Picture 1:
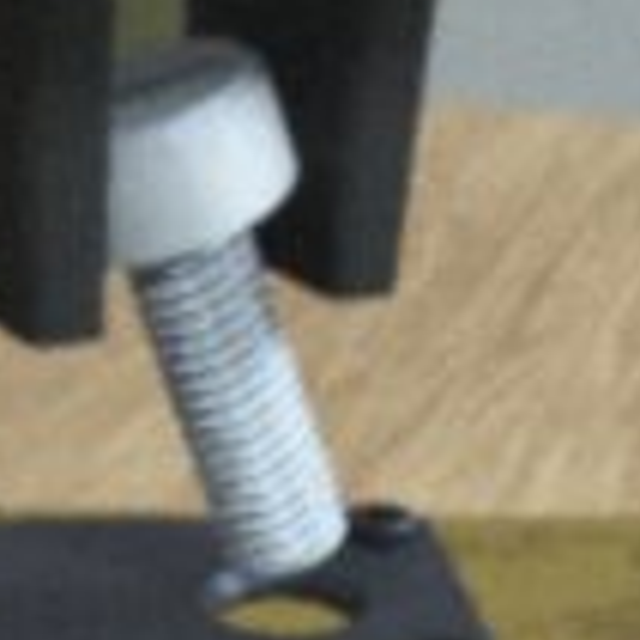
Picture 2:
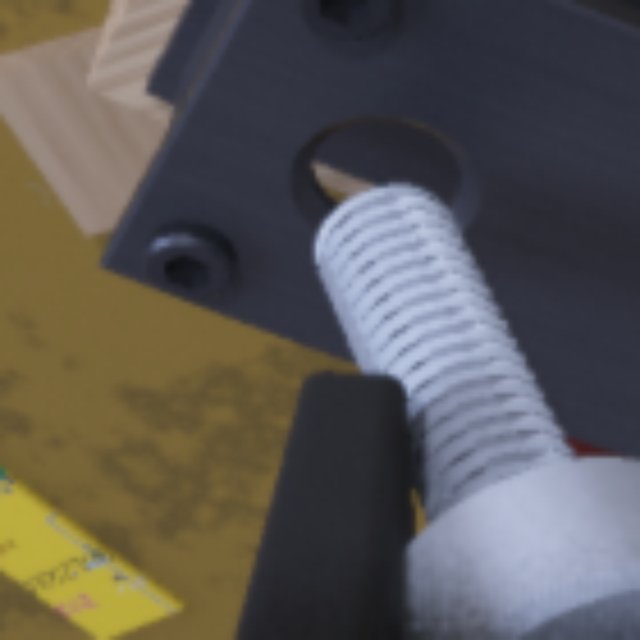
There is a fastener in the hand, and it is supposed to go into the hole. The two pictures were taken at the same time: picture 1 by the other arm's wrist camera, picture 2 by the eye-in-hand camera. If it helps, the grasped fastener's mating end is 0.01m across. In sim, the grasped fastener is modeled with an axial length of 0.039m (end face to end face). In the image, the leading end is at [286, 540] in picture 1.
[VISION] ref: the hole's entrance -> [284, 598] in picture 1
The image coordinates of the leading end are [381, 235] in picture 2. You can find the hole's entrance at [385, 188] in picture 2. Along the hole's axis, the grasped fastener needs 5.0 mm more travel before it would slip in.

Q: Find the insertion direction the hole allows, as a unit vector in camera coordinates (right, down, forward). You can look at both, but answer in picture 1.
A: [-0.05, 0.96, 0.29]
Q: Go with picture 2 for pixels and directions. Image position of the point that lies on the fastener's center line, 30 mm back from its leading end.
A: [538, 563]
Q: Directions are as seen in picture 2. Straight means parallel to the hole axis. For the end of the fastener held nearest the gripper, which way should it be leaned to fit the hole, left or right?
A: left
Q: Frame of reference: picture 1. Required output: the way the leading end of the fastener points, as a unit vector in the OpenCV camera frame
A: [0.26, 0.84, 0.48]
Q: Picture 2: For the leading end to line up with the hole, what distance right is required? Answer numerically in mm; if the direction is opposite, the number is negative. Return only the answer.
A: -0.1
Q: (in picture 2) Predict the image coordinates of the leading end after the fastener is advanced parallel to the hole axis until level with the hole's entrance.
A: [386, 187]
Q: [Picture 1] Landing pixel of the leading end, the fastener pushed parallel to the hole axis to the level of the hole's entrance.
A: [284, 599]
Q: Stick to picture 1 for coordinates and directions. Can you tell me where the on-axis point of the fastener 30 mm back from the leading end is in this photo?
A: [170, 204]
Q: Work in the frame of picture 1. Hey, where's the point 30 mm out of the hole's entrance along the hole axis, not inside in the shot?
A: [297, 228]
